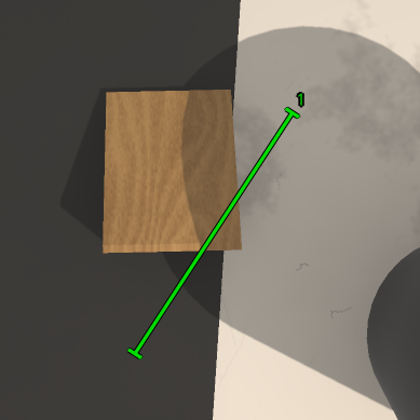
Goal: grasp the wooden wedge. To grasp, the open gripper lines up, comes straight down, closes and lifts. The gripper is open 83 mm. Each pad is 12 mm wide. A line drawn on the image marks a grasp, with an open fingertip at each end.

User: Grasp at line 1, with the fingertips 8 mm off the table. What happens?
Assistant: It slips out as the fingers close.
